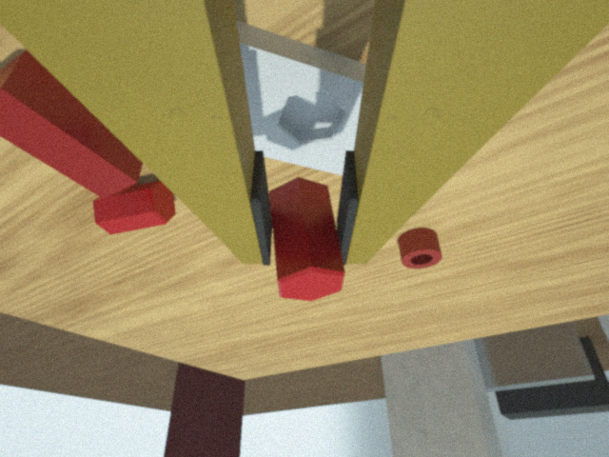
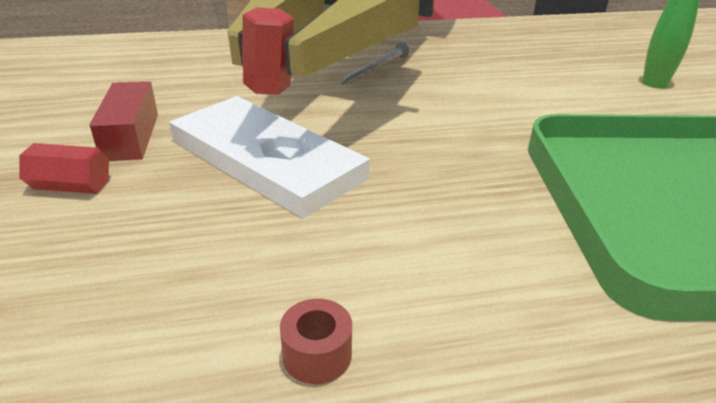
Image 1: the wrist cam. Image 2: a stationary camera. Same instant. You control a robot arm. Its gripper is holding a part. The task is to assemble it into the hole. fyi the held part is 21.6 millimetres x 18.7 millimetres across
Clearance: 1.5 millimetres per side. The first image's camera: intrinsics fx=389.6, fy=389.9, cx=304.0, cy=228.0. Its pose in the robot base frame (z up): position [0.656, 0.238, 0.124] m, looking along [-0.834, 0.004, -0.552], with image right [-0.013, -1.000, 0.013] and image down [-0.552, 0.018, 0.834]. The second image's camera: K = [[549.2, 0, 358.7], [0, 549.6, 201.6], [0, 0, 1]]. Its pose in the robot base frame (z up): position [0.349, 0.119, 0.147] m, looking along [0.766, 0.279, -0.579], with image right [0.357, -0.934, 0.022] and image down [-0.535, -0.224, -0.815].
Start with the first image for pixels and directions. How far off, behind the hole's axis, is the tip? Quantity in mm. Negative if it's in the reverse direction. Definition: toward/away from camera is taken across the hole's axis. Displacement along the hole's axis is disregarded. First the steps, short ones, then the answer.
The first image: tip at [298, 196], hole at [311, 119]
The second image: tip at [266, 86], hole at [284, 146]
Let g be the gap along the axis, d the offset away from the first image's camera, and s the offset to the right in the first image
s ≈ -5.0 mm
In the first image it looks 24.2 mm out along the axis: 0.65 g + 0.76 d + 0.02 s = 24.2
In the second image it looks 27.8 mm out along the axis: 0.87 g - 0.43 d - 0.24 s = 27.8
Solving: g = 32.6 mm, d = 4.1 mm
Answer: 4.1
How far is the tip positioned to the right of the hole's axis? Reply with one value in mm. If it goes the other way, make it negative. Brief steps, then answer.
Tip at [298, 196], hole at [311, 119]
Gap along the axis ≈ 32.6 mm
Pushed straight in, it lands at [298, 127]
Its miss has a component of 13.5 px to the left
Scale that way ≈ 2.7 px/mm
Offset = 13.5 / 2.7 = 5.0 mm
Answer: -5.0
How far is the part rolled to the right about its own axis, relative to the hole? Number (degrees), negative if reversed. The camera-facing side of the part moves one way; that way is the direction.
-20
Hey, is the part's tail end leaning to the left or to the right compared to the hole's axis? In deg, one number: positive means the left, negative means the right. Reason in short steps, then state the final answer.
Tip at [298, 196]
30 mm back along its center line: [310, 278]
If it were straight, that would be at [298, 279]
The difference has a component of 11.2 px to the right
At about 3.5 px/mm, that's 11.2 / 3.5 = 3.2 mm
Its tail end leans asin(3.2 / 30) = 6° that way, so its tip points to the left
Answer: -6
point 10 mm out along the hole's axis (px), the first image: [312, 138]
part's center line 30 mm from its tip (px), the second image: [268, 21]
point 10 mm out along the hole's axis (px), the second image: [283, 128]
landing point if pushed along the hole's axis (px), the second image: [271, 148]
